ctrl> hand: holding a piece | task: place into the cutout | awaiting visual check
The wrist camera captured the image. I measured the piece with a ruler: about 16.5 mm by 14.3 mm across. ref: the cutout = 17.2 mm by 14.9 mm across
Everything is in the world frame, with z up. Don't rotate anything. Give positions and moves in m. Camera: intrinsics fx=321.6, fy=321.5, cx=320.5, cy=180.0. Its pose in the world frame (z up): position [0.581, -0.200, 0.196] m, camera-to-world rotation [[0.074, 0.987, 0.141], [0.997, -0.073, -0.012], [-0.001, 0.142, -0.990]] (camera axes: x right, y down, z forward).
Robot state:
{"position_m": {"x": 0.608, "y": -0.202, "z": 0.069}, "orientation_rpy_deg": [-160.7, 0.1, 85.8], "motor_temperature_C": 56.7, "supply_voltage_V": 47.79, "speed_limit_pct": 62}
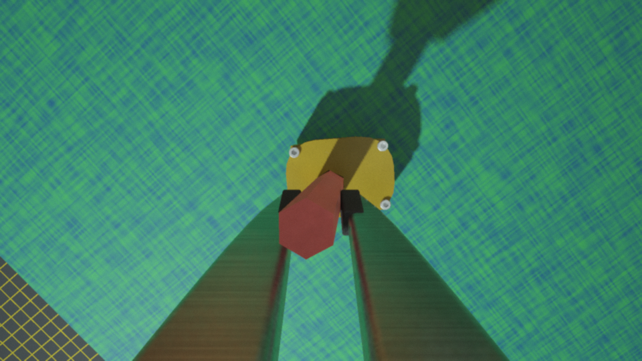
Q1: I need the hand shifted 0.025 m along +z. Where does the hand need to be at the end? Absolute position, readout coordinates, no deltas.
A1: {"x": 0.608, "y": -0.202, "z": 0.094}
